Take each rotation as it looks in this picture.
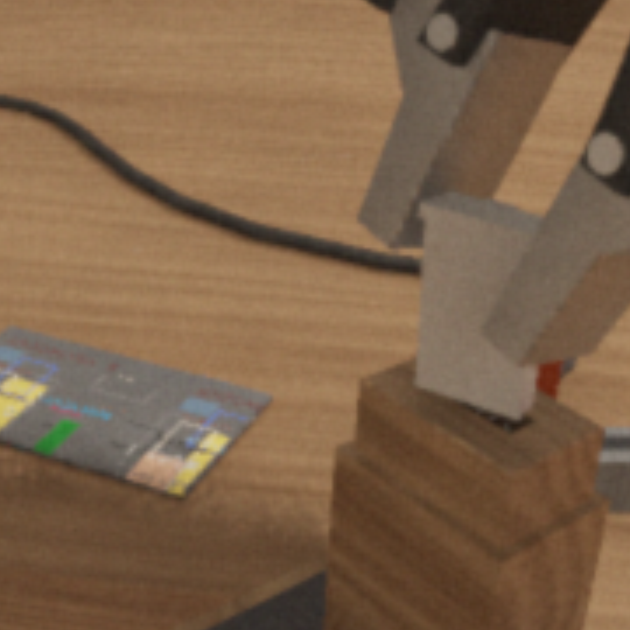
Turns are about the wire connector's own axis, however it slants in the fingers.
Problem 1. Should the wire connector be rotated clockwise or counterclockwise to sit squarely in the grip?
Clockwise

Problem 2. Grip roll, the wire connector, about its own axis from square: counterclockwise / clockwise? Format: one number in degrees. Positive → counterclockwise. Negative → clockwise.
19.7

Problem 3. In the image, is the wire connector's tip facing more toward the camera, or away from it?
Away
